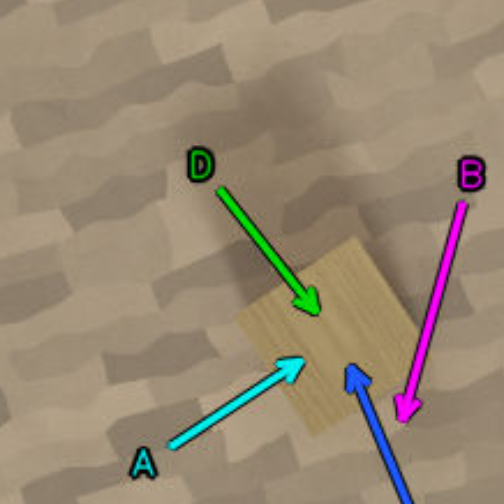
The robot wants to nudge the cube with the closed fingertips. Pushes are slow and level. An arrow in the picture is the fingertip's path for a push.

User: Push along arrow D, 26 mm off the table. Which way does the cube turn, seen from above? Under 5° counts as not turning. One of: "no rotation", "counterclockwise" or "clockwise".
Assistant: no rotation
